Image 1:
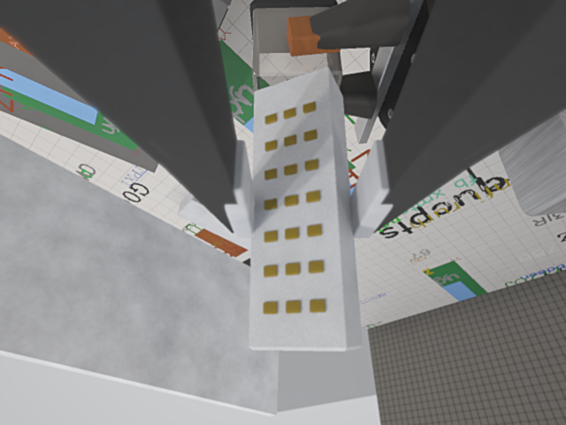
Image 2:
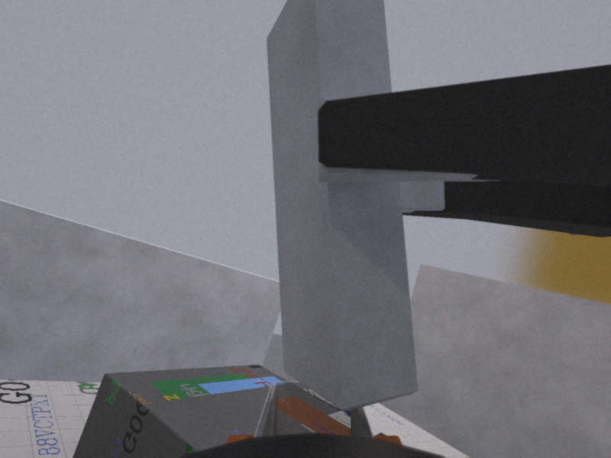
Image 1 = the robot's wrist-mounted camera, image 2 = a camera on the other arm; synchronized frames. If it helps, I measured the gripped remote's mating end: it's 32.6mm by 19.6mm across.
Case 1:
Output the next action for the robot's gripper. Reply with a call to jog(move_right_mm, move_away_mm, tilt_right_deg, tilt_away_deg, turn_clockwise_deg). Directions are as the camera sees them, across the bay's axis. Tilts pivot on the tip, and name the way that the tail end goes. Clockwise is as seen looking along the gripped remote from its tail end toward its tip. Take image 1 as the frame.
jog(-1.0, 7.6, 1, -3, 26)

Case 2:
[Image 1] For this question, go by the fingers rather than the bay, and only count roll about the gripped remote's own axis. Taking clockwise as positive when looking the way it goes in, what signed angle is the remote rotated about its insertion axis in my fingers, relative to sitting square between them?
-26°

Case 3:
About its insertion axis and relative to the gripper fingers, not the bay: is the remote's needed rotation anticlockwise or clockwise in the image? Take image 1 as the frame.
clockwise
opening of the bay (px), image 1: (296, 93)
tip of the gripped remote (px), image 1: (299, 92)
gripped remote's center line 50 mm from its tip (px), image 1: (302, 201)
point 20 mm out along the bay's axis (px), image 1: (298, 130)
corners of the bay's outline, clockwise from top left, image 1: (256, 76), (338, 74), (332, 109), (259, 110)
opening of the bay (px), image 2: (313, 406)
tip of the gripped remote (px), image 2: (343, 383)
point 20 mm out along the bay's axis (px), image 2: (313, 326)
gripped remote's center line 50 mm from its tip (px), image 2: (330, 189)
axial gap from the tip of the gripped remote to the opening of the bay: 5.8 mm
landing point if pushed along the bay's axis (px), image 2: (343, 407)
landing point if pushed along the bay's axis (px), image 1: (298, 81)
